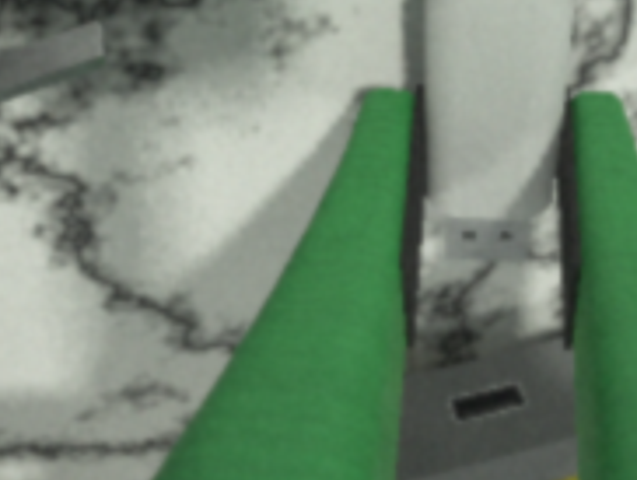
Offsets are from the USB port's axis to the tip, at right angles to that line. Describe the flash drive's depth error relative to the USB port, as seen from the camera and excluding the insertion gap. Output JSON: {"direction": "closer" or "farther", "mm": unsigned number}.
{"direction": "farther", "mm": 3}

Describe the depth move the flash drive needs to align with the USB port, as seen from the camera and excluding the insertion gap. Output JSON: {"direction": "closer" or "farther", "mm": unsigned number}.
{"direction": "closer", "mm": 3}

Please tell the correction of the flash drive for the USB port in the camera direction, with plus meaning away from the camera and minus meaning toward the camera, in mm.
-3 mm

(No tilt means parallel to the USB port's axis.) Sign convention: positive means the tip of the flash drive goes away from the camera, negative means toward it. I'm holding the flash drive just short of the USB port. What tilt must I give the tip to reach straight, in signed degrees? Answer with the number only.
-2

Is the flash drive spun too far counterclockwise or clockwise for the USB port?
Clockwise

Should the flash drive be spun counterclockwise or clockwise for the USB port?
Counterclockwise

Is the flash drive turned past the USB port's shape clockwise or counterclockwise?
clockwise

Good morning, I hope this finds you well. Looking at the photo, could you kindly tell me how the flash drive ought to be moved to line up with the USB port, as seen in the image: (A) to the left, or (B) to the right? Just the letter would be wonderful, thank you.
B

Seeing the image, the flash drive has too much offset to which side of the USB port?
The left
